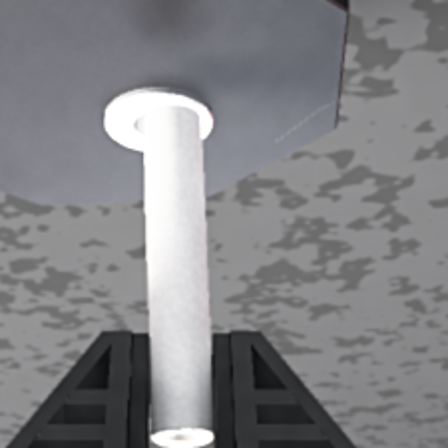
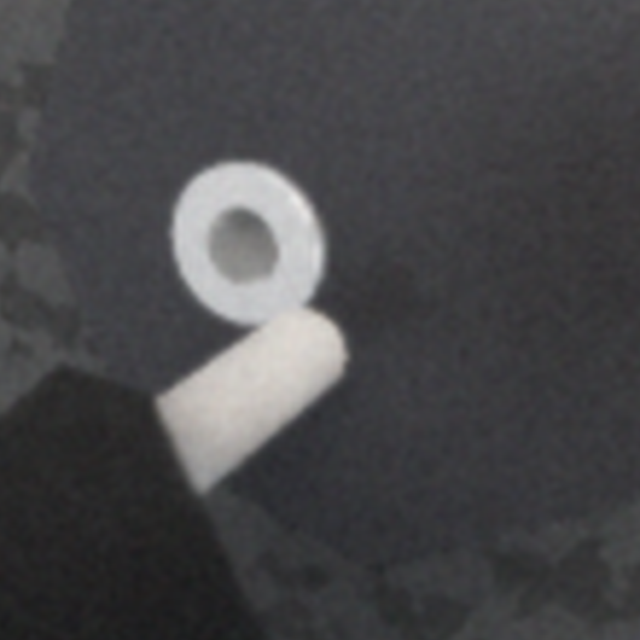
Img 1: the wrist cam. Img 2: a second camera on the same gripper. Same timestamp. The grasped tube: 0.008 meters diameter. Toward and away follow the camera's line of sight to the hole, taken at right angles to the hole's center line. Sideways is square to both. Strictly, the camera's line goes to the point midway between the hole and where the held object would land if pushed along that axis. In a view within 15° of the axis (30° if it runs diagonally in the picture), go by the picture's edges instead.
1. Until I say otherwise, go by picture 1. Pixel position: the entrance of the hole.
[159, 125]

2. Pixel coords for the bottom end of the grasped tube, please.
[173, 119]

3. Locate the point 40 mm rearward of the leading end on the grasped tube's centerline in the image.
[181, 383]

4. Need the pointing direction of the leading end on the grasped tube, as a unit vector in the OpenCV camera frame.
[-0.03, -0.94, 0.35]

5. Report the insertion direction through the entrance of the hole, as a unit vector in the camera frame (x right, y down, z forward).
[-0.01, -0.94, 0.33]

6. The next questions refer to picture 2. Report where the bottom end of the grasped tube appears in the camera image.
[305, 349]

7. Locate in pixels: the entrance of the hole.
[242, 247]

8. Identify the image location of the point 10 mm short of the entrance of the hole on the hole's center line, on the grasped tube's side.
[188, 274]

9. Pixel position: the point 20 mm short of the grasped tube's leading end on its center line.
[195, 434]

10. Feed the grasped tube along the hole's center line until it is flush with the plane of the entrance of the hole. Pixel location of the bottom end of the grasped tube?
[335, 328]

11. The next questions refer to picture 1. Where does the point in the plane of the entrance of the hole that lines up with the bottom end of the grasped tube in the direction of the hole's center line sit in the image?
[172, 81]

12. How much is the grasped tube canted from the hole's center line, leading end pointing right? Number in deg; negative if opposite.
-1

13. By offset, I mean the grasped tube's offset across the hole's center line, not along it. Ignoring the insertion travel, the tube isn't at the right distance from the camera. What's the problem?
It's too close to the camera.

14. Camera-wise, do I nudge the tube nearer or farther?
farther

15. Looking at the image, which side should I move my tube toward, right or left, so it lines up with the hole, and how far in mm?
Left, 2.1 mm

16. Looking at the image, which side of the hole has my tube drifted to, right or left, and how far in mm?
Right, 2.1 mm
